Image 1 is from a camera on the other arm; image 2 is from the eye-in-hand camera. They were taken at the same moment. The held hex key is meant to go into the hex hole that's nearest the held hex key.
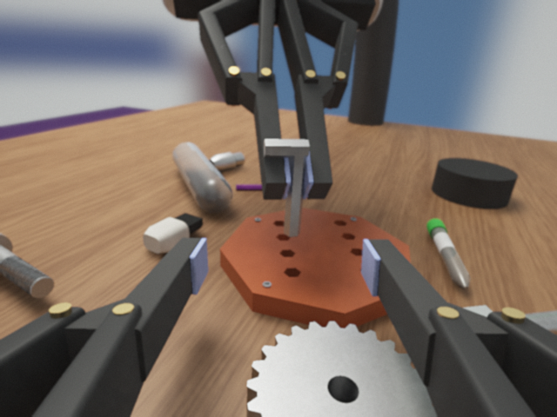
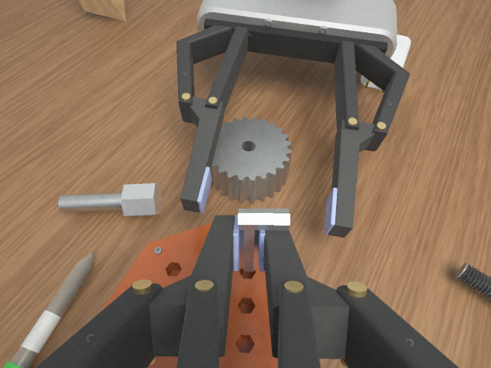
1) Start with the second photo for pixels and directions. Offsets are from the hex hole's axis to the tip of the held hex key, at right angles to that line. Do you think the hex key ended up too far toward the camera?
Yes
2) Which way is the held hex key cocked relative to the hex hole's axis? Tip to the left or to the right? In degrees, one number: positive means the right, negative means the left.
0
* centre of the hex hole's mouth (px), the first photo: (292, 272)
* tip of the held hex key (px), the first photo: (291, 233)
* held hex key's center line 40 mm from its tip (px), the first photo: (298, 150)
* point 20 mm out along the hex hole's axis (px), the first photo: (295, 235)
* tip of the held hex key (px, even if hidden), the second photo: (249, 264)
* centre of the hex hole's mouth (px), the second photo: (247, 271)
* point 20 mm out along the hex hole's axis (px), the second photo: (247, 254)
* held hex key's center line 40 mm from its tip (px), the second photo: (249, 220)
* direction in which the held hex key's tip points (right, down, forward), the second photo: [0.01, 0.59, 0.81]
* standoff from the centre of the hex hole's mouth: 18.5 mm
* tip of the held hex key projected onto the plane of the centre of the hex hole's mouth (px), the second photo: (248, 280)
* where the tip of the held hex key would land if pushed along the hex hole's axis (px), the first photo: (289, 267)
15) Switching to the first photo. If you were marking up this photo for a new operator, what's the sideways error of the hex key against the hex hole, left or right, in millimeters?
Left, 1.6 mm
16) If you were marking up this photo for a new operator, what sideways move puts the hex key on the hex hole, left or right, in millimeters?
Right, 1.6 mm
